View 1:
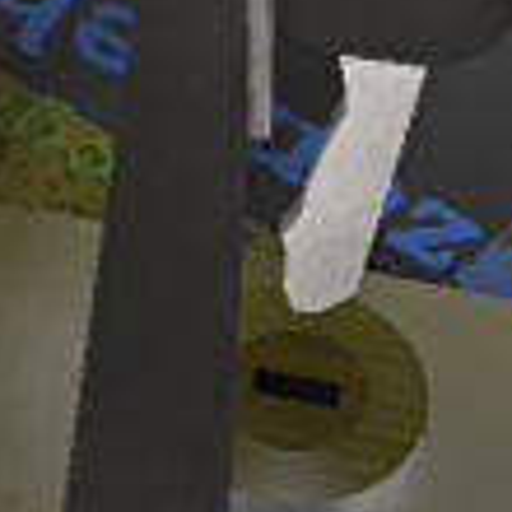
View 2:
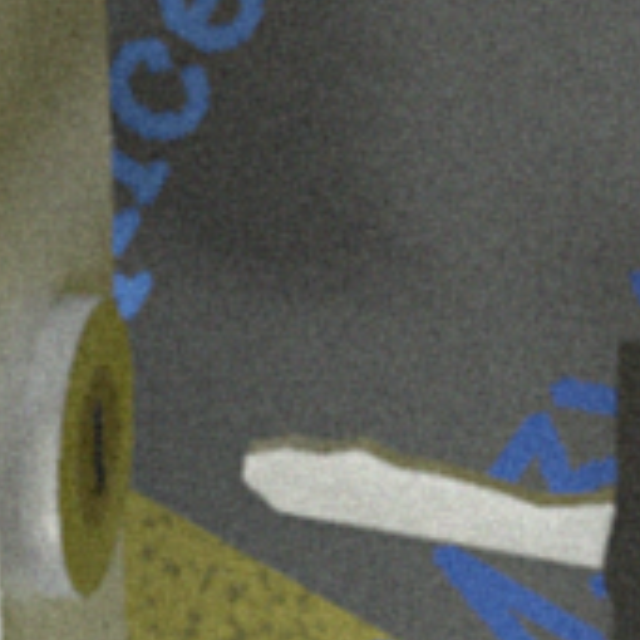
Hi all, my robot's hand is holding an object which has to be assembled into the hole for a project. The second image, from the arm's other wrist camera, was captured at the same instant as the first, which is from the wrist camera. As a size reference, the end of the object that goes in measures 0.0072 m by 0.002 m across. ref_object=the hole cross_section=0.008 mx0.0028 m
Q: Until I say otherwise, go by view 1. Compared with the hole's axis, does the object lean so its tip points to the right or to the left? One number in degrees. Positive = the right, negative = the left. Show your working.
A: Tip at [305, 301]
30 mm back along its center line: [381, 38]
If it were straight, that would be at [335, 29]
The difference has a component of 46.8 px to the right
At about 13.82 px/mm, that's 46.8 / 13.82 = 3.4 mm
Its back end leans asin(3.4 / 30) = 7° that way, so its tip points to the left
Final answer: -7
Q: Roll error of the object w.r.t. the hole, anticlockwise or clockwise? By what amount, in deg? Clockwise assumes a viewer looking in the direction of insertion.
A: Anticlockwise, 10 degrees
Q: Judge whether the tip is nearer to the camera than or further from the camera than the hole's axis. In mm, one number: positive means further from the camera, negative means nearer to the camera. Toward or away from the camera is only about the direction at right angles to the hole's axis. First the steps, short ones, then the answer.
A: View 1: tip at [305, 301], hole at [296, 388]
View 2: tip at [247, 460], hole at [98, 448]
Let g be the gap along the axis, d the offset away from view 1's camera, and s the offset to the right in view 1
s ≈ 0.0 mm
In view 1 it looks 7.1 mm out along the axis: 0.61 g + 0.79 d = 7.1
In view 2 it looks 11.4 mm out along the axis: 0.97 g + 0.2 d + 0.12 s = 11.4
Solving: g = 11.8 mm, d = -0.1 mm
Final answer: -0.1
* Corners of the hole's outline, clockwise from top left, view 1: [255, 367], [343, 384], [337, 410], [248, 392]
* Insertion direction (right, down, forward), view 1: [-0.08, 0.77, 0.63]
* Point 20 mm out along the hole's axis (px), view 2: [353, 468]
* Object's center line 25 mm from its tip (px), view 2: [559, 516]
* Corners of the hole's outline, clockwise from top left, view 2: [101, 394], [104, 486], [95, 501], [91, 408]
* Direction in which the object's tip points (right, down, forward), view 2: [-0.98, -0.18, -0.09]
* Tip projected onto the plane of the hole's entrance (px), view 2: [98, 448]
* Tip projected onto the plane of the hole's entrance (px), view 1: [296, 388]
